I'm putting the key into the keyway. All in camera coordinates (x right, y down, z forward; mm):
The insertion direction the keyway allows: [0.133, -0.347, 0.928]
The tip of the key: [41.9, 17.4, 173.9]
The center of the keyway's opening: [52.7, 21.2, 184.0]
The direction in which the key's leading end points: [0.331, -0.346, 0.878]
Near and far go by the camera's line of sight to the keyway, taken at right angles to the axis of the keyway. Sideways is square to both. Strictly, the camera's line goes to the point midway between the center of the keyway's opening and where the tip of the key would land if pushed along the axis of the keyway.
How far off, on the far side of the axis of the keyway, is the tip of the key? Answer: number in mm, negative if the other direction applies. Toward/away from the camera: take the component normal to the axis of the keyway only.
-9.6
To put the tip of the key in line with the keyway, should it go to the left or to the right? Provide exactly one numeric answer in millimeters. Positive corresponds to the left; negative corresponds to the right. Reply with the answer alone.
-7.0
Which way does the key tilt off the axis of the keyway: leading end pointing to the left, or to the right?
Right
